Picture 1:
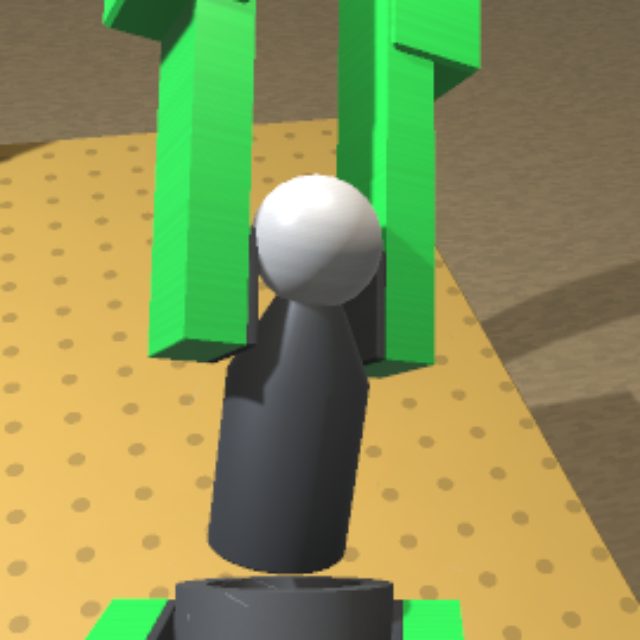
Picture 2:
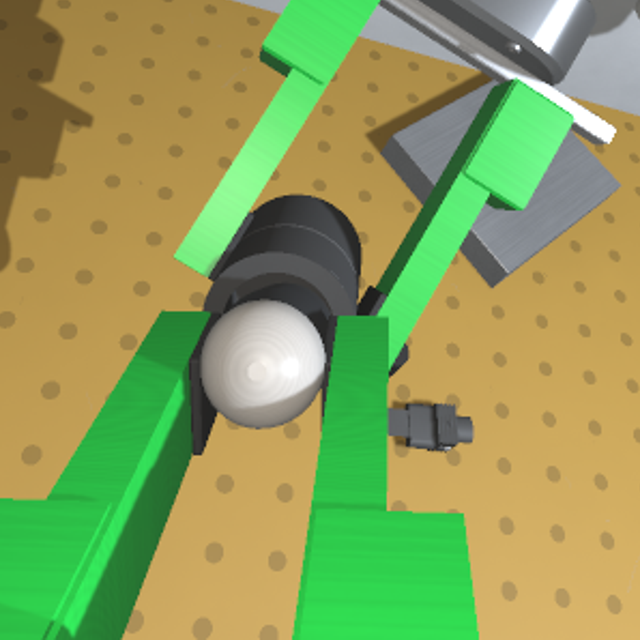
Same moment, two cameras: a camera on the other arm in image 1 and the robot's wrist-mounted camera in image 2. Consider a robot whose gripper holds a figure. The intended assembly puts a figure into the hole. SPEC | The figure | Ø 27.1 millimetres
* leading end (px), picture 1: [276, 545]
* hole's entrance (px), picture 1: [285, 583]
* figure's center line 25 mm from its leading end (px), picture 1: [292, 424]
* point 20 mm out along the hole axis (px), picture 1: [287, 482]
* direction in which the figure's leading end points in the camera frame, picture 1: [-0.15, 0.97, 0.21]
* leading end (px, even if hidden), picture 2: [284, 334]
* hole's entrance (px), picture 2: [278, 324]
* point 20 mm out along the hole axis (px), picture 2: [267, 361]
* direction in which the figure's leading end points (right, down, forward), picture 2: [-0.03, 0.16, 0.99]
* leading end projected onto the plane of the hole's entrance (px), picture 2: [287, 321]
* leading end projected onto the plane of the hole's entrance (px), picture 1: [275, 583]

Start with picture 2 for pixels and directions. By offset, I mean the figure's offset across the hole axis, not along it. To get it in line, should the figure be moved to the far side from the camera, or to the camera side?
To the far side from the camera, 2 mm.

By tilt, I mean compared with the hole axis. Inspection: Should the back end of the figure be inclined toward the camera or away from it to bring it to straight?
The back end should be inclined 22.2° away from the camera.

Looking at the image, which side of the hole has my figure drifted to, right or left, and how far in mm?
Right, 2 mm

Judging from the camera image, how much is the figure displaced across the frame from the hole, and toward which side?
2 mm toward the right
